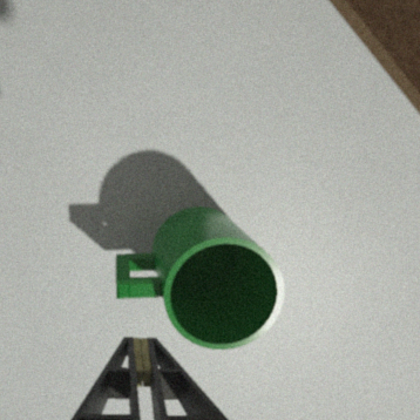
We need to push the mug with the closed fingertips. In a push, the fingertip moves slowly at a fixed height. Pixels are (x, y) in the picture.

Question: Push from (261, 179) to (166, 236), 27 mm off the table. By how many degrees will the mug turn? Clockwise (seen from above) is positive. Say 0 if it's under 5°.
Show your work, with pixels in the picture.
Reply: In the picture, it goes mostly left.
The center of mass is at (197, 267). Projected to the push's height, it's at (194, 262).
The push's line passes above the center of mass.
Pushing left, above the center of mass, turns it counterclockwise.
Answer: -40
